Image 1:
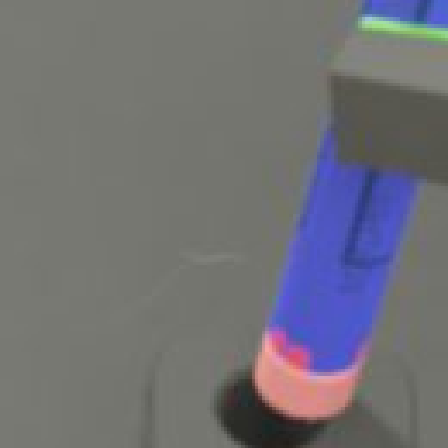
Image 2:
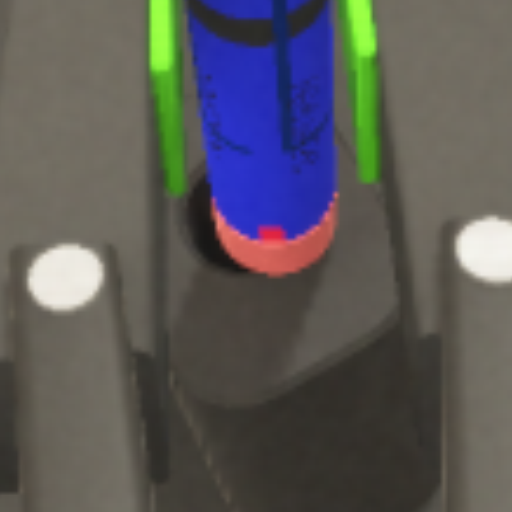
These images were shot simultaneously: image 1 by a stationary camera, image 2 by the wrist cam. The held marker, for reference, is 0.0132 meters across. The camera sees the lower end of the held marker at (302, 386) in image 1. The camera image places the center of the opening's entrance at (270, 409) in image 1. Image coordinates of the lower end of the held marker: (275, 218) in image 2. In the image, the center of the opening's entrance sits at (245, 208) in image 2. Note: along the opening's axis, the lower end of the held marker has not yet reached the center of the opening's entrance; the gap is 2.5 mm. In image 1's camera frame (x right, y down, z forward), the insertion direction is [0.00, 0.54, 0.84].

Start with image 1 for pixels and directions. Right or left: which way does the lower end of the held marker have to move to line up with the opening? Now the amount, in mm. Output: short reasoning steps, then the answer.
Leading end at (302, 386), opening at (270, 409)
Gap along the axis ≈ 2.5 mm
Pushed straight in, it lands at (300, 398)
Its miss has a component of 26.3 px right
Scale that way ≈ 7.46 px/mm
Offset = 26.3 / 7.46 = 3.5 mm
Final answer: left, 3.5 mm
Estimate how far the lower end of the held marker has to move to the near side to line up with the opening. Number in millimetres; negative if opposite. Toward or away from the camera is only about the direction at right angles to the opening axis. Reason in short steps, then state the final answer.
Image 1: leading end at (302, 386), opening at (270, 409)
Image 2: leading end at (275, 218), opening at (245, 208)
Let g be the gap along the axis, d the offset away from image 1's camera, and s the offset to the right in image 1
s ≈ 3.5 mm
In image 1 it looks 3.7 mm out along the axis: 0.63 g + 0.78 d = 3.7
In image 2 it looks 2.8 mm across the axis (right is positive): 1.0 d = 2.8
Solving: g = 2.4 mm, d = 2.8 mm
Final answer: 2.8
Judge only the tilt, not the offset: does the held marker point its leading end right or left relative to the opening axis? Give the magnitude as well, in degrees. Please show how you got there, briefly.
Leading end at (302, 386)
50 mm back along its center line: (385, 114)
If it were straight, that would be at (356, 133)
The difference has a component of 24.2 px right
At about 8.12 px/mm, that's 24.2 / 8.12 = 3.0 mm
Its top leans asin(3.0 / 50) = 3° that way, so its leading end points left
Final answer: left, 3°
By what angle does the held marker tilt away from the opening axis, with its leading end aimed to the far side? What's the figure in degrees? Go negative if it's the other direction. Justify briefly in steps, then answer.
If it were straight, the held marker would be seen about 40° from end-on
It's seen about 45° from end-on
Its top leans 45 - 40 = 5° to the far side, so its leading end points to the near side
Final answer: -5
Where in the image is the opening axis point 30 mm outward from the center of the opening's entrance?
(300, 263)
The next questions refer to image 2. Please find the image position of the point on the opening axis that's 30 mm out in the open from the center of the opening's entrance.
(201, 75)
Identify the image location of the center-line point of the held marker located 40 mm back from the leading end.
(261, 41)
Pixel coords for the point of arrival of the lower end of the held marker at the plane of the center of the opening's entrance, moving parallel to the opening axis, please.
(278, 228)
